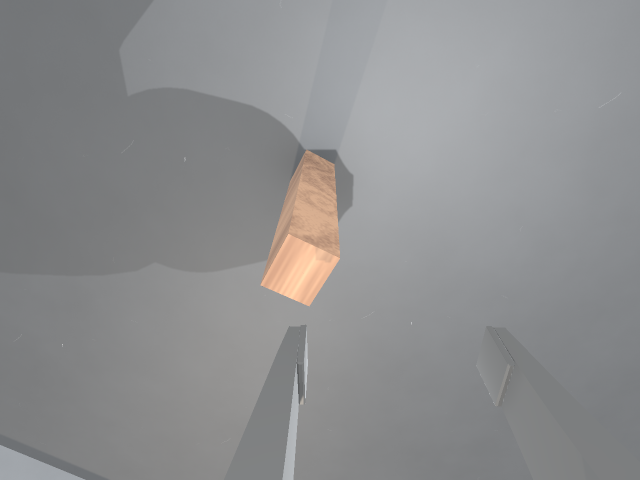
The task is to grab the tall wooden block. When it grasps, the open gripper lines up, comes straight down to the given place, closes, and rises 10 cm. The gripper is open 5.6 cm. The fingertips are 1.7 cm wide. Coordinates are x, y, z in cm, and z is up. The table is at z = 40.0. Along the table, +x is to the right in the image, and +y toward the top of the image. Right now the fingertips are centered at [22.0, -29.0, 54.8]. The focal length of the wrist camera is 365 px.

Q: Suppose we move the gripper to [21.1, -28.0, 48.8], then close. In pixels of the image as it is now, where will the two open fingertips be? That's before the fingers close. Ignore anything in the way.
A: [293, 234] and [415, 234]

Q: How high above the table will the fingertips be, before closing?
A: 8.8 cm

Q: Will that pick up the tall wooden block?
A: No.

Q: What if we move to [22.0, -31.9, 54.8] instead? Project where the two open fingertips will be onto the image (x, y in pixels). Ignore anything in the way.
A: [308, 403] and [464, 405]

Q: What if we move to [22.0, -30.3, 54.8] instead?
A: [307, 372] and [472, 374]

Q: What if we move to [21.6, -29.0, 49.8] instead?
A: [305, 264] and [430, 264]

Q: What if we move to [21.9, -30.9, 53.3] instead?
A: [307, 352] and [454, 353]

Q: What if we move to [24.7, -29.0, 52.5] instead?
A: [381, 302] and [529, 302]

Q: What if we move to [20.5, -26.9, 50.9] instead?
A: [273, 233] and [415, 233]

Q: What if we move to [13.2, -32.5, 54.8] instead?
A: [73, 411] and [222, 413]

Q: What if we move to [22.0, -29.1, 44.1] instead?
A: [316, 215] and [411, 215]
